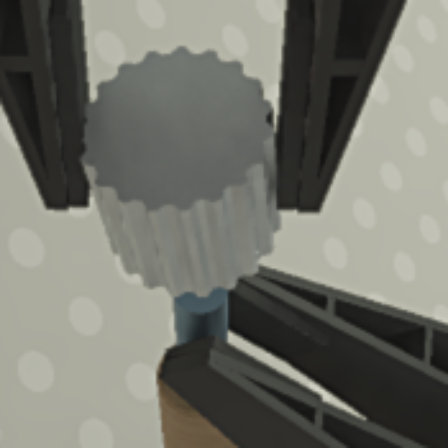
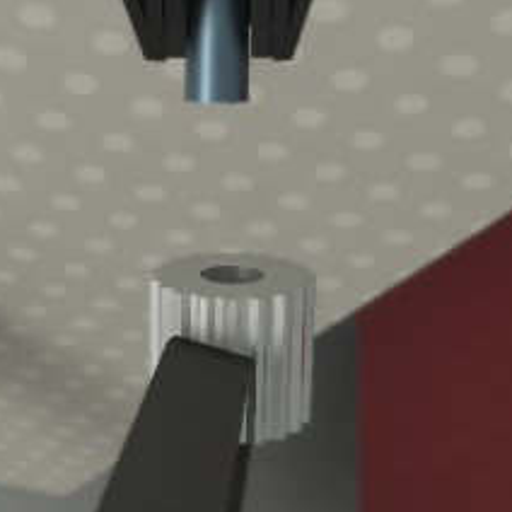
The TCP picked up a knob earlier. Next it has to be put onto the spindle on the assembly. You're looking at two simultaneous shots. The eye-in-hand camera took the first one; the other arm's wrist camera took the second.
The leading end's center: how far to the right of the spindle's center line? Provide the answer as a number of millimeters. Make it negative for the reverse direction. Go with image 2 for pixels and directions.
3

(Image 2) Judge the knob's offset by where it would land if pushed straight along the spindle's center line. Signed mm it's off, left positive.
-3 mm

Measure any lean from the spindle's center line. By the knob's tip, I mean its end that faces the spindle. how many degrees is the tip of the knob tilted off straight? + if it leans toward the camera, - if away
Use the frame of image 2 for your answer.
+5°

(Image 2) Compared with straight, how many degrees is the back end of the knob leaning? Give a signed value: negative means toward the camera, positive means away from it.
+5°
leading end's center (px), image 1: (194, 220)
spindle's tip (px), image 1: (200, 288)
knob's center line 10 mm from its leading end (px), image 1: (184, 172)
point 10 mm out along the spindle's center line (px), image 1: (199, 250)
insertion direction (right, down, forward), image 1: [0.01, 0.38, 0.93]
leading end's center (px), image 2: (232, 274)
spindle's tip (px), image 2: (216, 101)
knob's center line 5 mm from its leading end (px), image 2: (231, 312)
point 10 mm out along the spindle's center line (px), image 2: (214, 183)
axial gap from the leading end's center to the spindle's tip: 21 mm
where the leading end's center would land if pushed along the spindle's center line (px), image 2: (237, 101)
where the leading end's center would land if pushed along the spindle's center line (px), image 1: (196, 304)

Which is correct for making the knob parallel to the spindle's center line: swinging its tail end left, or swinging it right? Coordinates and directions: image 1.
right

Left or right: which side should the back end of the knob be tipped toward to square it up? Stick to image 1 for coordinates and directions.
Right
